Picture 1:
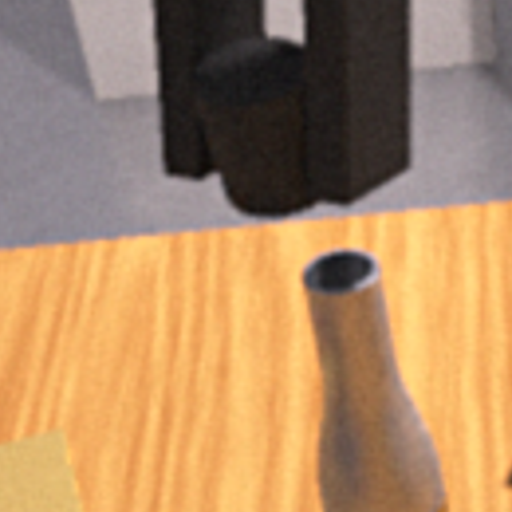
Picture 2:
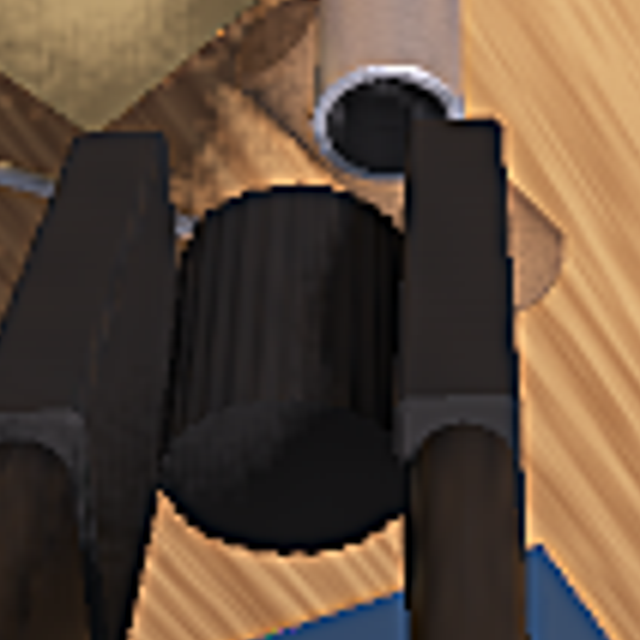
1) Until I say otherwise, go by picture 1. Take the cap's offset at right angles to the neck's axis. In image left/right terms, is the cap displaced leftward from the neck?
Yes
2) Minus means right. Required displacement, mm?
-6.1 mm
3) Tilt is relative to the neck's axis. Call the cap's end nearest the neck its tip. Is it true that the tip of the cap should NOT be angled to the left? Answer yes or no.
no
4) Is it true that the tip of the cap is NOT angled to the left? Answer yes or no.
yes
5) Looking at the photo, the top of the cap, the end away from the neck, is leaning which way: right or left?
left
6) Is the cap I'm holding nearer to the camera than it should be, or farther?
It's farther than it should be.
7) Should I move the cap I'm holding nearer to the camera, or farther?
I should move it nearer.
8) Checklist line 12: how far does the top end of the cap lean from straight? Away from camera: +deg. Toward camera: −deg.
-4°
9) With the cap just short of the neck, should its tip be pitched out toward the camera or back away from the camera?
Out toward the camera
